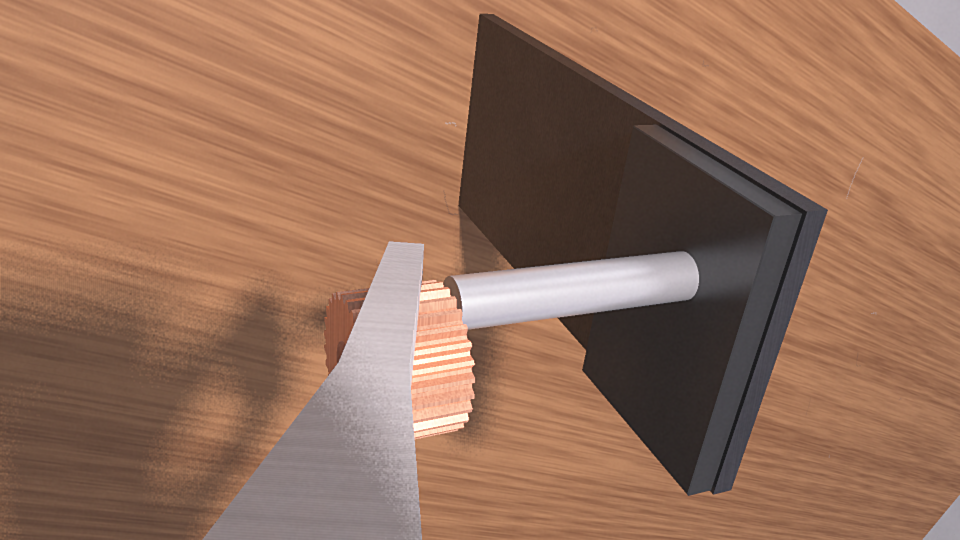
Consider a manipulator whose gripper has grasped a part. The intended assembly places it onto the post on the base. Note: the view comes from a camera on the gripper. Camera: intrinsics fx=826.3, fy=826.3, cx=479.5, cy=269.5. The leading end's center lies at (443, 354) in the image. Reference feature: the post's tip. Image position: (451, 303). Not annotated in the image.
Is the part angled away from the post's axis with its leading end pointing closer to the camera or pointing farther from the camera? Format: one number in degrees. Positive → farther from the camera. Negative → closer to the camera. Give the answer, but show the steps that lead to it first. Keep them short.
If it were straight, the part would be seen about 70° from end-on
It's seen about 69° from end-on
Its back end leans 70 - 69 = 1° closer to the camera, so its leading end points farther from the camera
So: 1
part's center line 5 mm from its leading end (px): (421, 358)
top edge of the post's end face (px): (448, 276)
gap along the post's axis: 4.3 mm
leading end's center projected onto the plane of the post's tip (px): (461, 352)
